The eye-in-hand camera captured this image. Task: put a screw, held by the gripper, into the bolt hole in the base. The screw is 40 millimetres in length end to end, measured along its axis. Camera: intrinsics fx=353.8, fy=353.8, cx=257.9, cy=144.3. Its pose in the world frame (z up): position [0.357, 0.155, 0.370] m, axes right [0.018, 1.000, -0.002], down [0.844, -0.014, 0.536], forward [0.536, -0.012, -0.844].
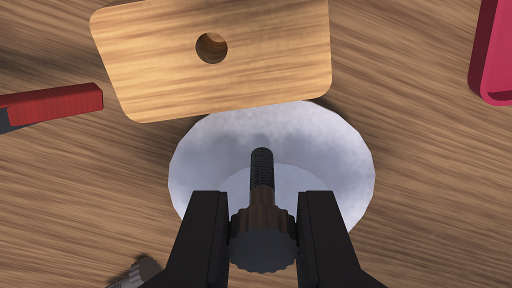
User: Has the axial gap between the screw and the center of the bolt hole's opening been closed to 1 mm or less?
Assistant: Yes
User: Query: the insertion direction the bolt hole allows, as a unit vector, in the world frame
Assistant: [0.00, 0.00, -1.00]
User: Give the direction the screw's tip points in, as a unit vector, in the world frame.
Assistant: [-0.08, 0.00, -1.00]
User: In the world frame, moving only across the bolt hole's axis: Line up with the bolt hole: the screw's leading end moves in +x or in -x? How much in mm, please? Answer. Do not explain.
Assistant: 37.6 mm -x
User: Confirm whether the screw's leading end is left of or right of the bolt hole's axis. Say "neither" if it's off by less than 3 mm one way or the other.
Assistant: Right
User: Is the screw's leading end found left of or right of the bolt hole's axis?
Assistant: Right
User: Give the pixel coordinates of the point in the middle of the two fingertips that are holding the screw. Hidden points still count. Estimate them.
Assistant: (262, 219)
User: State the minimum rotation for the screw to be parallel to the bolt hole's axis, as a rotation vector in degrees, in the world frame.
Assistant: [0, -5, 0]
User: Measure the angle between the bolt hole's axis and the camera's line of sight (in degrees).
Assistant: 19
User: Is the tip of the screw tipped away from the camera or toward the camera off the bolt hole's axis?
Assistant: Toward
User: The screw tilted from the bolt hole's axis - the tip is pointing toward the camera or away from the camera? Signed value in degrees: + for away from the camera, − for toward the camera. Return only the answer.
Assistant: -5
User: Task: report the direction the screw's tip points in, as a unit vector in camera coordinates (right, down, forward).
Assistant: [0.01, -0.60, 0.80]
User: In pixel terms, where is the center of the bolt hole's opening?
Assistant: (211, 48)
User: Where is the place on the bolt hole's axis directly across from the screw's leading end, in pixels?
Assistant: (211, 48)
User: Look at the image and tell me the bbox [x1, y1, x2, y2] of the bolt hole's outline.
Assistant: [195, 32, 227, 63]
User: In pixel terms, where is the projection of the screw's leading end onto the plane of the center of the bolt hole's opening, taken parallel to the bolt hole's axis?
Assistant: (262, 154)
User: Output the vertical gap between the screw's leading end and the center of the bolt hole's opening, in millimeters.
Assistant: 0.4
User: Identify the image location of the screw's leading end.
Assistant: (262, 155)
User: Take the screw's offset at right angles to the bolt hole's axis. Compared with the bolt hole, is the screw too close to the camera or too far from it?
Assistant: Too far
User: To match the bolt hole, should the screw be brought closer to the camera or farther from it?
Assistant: Closer
